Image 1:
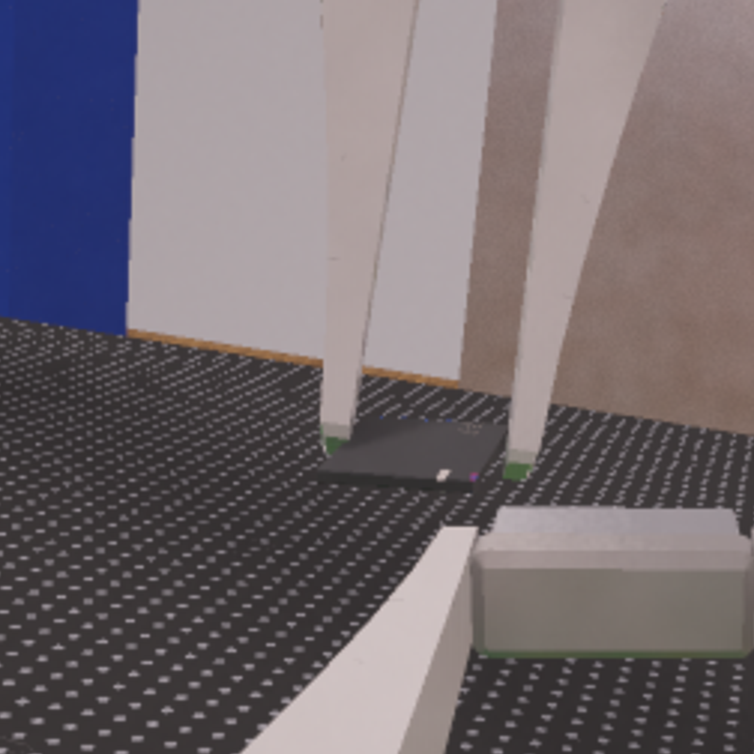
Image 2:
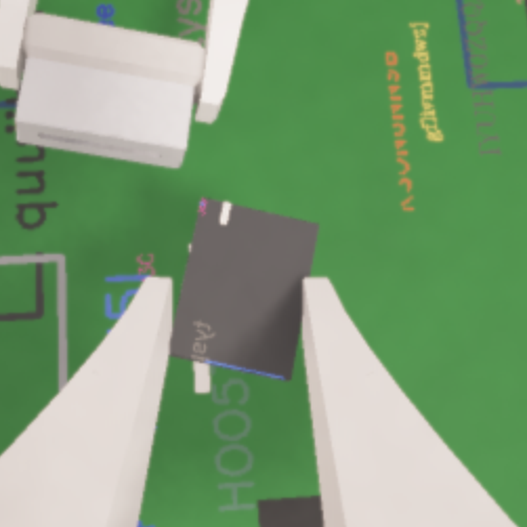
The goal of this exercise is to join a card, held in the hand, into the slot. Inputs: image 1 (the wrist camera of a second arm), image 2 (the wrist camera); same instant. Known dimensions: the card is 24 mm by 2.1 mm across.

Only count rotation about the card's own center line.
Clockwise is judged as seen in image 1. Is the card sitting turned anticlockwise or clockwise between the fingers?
Anticlockwise
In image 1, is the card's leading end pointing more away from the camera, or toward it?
Toward
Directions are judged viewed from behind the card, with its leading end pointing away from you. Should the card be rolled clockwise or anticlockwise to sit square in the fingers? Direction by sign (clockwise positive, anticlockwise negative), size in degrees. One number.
-8
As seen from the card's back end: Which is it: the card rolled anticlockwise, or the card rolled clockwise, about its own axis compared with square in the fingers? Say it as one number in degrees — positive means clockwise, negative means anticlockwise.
8
